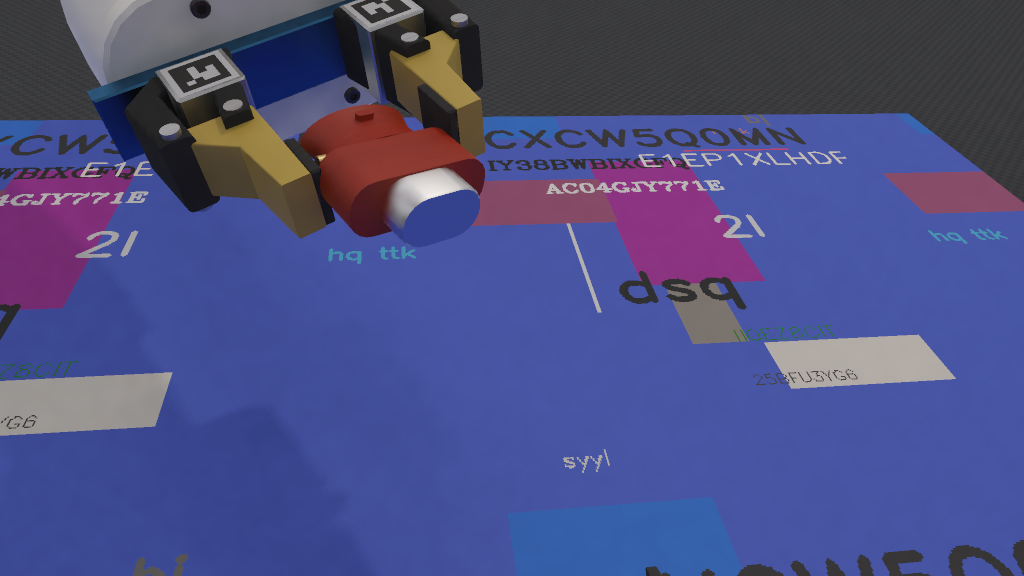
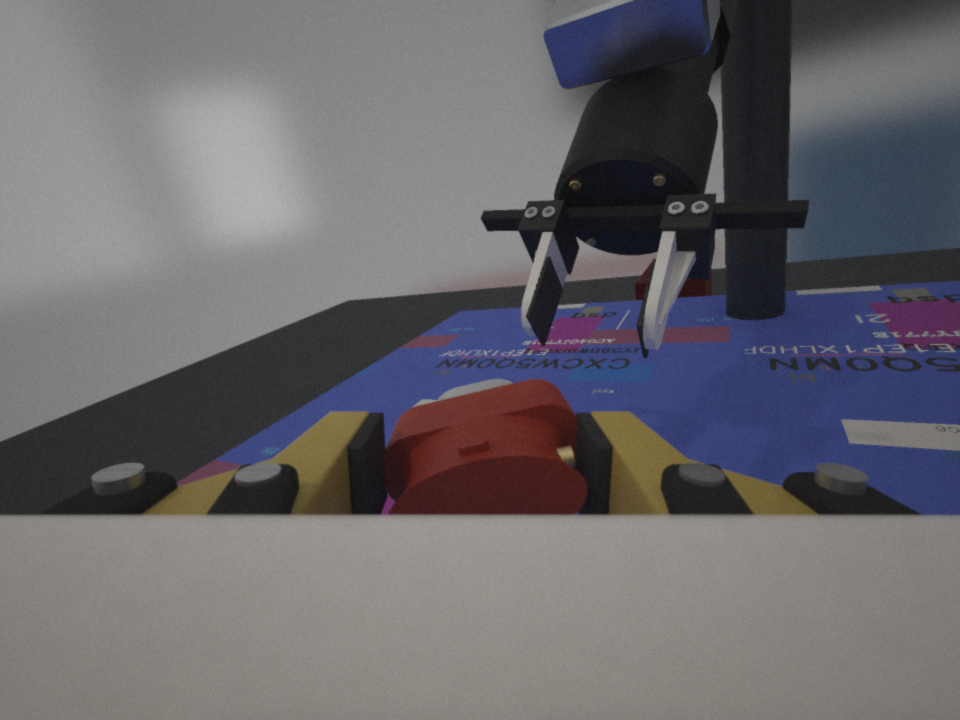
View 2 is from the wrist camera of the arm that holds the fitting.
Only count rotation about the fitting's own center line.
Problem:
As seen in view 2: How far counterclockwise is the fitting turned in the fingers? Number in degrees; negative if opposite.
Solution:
13
